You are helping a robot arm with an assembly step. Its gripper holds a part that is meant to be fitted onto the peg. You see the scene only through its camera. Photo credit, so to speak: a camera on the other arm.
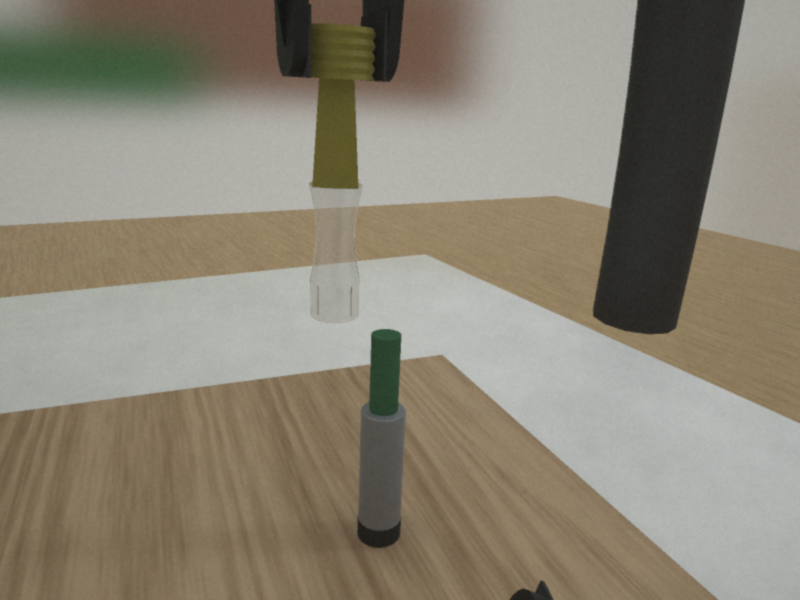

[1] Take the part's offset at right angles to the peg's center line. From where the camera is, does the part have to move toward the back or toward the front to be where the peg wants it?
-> back
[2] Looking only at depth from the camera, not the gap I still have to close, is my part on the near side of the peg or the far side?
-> It's on the near side.
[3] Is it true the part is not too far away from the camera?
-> Yes
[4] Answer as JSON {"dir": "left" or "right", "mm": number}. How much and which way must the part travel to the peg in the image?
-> {"dir": "right", "mm": 18}
